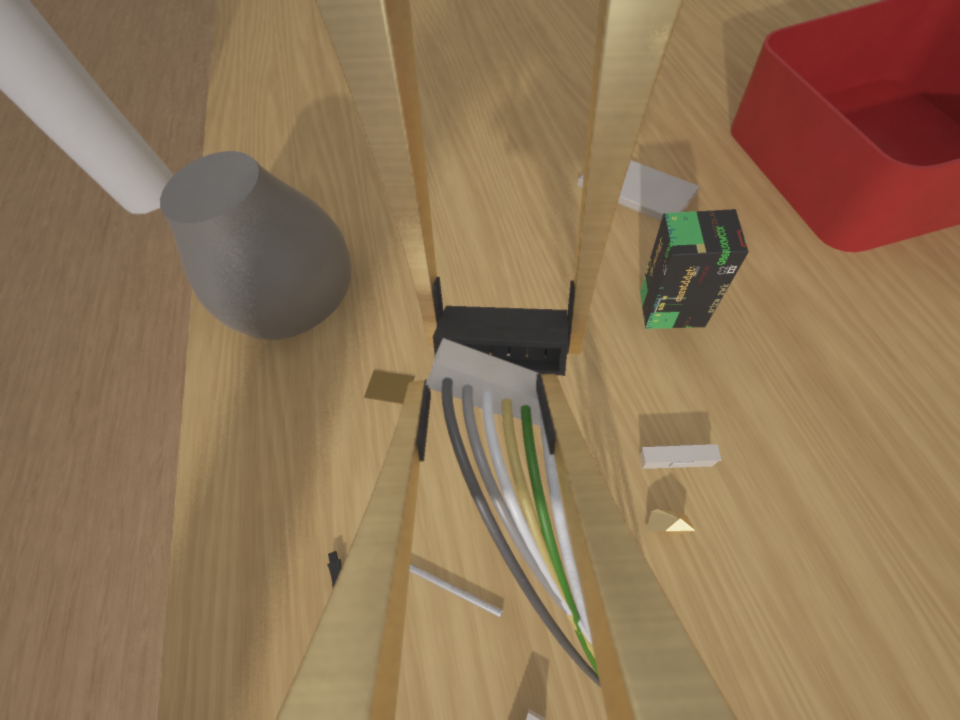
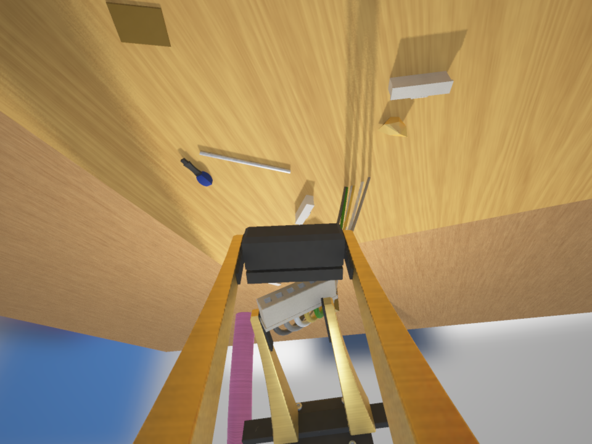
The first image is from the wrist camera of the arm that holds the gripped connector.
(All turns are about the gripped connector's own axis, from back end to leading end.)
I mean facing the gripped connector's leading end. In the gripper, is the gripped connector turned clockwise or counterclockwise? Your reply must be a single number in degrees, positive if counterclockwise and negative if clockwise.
25
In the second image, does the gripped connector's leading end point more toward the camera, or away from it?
toward
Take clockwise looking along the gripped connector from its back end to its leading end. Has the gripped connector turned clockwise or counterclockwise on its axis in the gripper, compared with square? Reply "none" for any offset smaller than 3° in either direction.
clockwise
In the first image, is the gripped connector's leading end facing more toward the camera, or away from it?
away
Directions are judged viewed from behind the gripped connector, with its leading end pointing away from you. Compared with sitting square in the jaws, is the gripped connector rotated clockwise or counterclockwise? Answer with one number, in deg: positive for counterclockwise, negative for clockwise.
-25
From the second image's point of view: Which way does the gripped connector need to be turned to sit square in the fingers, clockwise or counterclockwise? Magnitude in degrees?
25° clockwise
